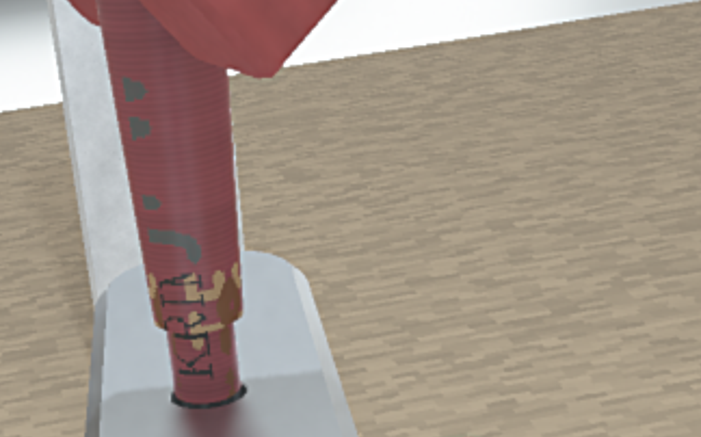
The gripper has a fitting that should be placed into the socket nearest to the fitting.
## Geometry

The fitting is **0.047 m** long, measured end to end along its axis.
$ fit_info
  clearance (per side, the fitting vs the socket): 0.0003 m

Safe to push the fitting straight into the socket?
Yes. It's lined up and straight, so guide it straight in.
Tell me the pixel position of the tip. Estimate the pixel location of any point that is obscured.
[207, 390]
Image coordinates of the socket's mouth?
[208, 392]
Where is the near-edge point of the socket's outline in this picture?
[210, 407]
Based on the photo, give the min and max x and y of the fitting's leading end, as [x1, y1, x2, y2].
[174, 377, 241, 404]
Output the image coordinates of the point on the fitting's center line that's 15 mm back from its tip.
[177, 146]
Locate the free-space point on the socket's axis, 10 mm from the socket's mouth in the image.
[189, 234]
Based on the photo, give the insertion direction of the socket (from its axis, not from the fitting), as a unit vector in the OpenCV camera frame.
[0.11, 0.89, 0.43]
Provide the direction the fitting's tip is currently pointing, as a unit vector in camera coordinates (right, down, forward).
[0.12, 0.89, 0.43]
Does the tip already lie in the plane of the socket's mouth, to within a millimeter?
yes
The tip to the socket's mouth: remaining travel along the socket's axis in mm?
0.2 mm
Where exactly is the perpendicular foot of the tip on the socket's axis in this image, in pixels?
[208, 390]
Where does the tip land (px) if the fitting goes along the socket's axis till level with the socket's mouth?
[208, 392]
